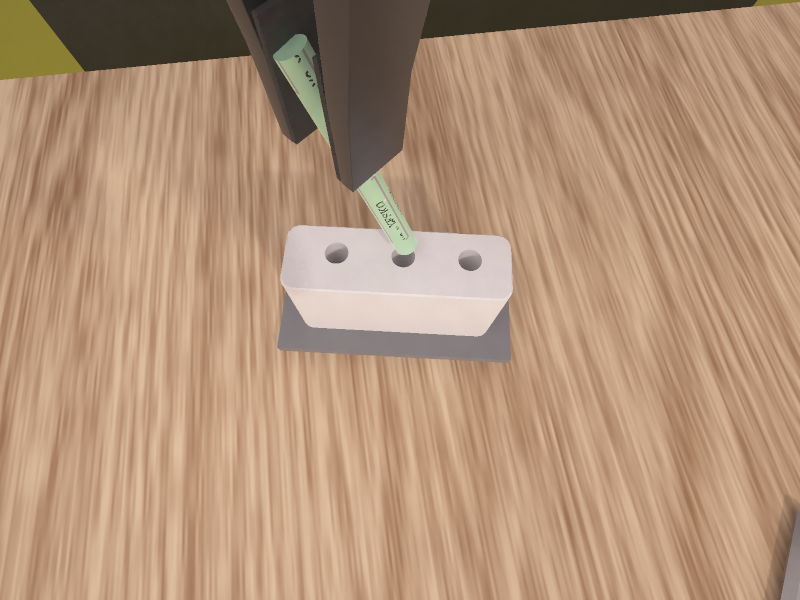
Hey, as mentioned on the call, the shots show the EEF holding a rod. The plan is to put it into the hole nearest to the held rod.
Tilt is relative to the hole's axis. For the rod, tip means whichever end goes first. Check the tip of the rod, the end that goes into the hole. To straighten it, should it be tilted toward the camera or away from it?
Away from it

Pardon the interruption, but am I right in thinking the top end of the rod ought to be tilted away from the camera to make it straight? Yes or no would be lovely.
No

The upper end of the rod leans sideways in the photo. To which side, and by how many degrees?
Left, 21°

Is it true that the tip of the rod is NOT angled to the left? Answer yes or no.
yes

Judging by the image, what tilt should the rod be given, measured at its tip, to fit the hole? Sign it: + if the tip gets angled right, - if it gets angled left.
-21°

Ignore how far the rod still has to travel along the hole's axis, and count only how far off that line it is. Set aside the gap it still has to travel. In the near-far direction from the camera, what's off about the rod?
It's too far from the camera.

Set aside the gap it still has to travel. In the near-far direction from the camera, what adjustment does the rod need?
Move it nearer the camera.

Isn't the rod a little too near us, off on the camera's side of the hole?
No

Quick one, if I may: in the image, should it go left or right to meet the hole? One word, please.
left
